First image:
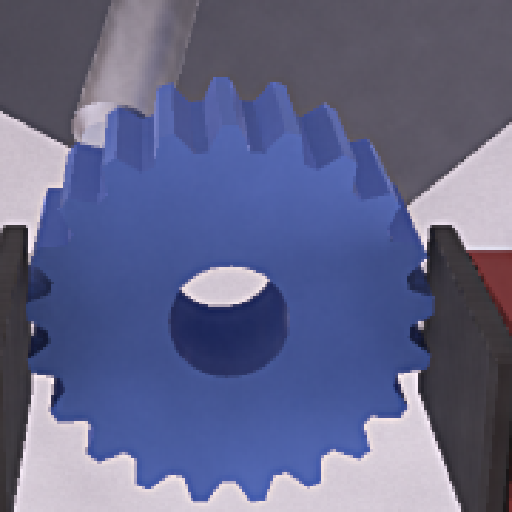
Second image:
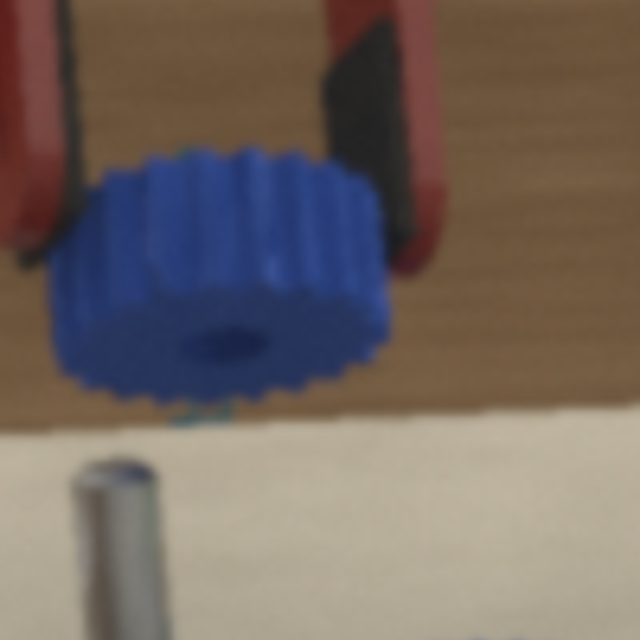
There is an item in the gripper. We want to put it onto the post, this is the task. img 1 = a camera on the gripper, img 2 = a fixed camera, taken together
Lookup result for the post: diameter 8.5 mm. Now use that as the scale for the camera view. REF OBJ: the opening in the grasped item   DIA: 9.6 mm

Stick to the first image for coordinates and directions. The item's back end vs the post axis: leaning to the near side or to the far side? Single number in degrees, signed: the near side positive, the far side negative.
+31
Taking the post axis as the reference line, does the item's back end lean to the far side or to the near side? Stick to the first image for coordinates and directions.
Near side
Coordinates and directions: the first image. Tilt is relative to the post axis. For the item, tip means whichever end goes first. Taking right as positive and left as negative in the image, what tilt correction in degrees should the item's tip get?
5°
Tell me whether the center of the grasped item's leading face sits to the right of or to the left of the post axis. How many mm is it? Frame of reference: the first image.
Right, 11.9 mm
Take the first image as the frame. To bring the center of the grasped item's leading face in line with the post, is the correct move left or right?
Left
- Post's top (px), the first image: (113, 144)
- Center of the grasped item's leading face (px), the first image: (221, 256)
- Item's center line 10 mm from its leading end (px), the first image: (226, 302)
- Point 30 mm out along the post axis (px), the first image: (31, 417)
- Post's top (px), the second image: (113, 464)
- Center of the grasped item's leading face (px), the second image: (223, 346)
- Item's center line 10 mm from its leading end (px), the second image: (214, 251)
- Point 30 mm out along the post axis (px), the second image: (86, 158)
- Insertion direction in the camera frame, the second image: [0.05, 0.98, 0.21]
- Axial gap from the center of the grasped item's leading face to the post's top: 10.2 mm
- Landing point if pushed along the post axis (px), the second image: (232, 448)
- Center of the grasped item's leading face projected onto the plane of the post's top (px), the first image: (240, 170)
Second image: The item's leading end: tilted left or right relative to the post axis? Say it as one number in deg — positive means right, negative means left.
0
